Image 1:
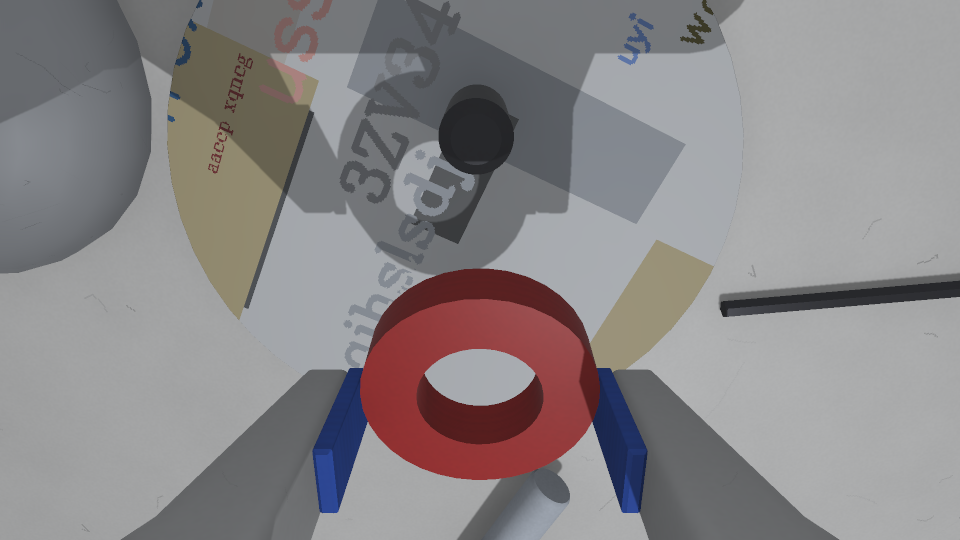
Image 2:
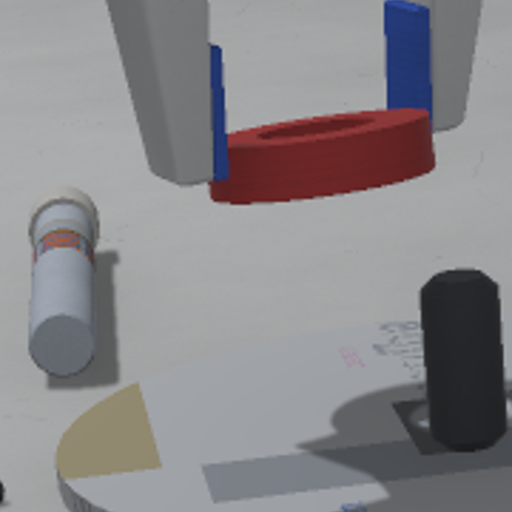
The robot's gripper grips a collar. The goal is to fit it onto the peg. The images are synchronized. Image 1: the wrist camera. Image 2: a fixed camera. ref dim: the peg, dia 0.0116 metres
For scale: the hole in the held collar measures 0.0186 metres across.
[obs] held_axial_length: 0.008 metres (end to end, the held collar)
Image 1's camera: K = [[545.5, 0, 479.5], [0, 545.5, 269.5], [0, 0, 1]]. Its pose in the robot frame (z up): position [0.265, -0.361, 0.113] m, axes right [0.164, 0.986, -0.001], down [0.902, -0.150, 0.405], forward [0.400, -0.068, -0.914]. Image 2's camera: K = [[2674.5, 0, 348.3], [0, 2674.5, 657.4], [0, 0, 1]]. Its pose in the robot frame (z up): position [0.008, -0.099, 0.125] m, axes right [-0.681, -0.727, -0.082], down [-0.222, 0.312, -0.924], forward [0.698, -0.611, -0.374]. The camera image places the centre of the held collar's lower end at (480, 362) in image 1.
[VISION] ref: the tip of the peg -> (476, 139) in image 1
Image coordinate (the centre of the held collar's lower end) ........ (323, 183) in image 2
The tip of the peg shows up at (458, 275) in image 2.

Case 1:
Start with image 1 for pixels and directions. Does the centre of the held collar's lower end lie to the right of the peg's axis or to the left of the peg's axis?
right
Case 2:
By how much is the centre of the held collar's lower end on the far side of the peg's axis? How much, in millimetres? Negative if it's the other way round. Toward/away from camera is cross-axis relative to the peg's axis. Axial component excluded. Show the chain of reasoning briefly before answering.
Image 1: leading end at (480, 362), peg at (476, 139)
Image 2: leading end at (323, 183), peg at (458, 275)
Let g be the gap along the axis, d the offset away from image 1's camera, and s the offset to the right in image 1
s ≈ 1.0 mm
In image 1 it looks 34.5 mm out along the axis: 0.18 g + 0.98 d - 0.03 s = 34.5
In image 2 it looks 15.5 mm out along the axis: 0.97 g + 0.2 d - 0.14 s = 15.5
Solving: g = 9.2 mm, d = 33.5 mm
Final answer: 33.5
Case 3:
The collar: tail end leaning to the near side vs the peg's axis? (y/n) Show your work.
Leading end at (480, 362)
10 mm back along its center line: (479, 407)
If it were straight, that would be at (480, 401)
The difference has a component of 5.9 px to the far side
At about 5.69 px/mm, that's 5.9 / 5.69 = 1.0 mm
Its tail end leans asin(1.0 / 10) = 6° that way, so its leading end points to the near side
Final answer: no
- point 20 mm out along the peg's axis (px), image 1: (474, 171)
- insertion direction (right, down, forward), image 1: [0.00, -0.41, 0.91]
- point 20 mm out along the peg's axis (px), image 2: (448, 137)
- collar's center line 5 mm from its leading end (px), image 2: (318, 150)
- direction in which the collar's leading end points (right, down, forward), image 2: [0.14, 0.95, 0.29]
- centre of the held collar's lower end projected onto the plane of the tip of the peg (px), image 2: (328, 242)
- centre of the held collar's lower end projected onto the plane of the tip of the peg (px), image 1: (480, 332)
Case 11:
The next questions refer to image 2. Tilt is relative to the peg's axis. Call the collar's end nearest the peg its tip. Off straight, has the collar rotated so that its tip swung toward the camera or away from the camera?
Toward the camera
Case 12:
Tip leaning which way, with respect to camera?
Toward the camera.
